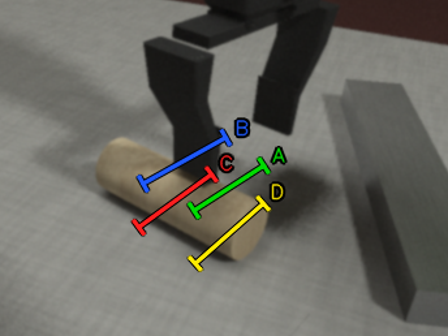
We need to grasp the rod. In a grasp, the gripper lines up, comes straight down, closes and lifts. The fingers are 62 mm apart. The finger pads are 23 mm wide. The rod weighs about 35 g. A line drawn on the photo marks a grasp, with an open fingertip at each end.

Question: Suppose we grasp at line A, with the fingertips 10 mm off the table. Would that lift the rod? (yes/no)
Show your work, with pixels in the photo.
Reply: Open fingertips: (194, 210) and (263, 165)
Way in: a finger hits the rod at (215, 188).
Answer: no
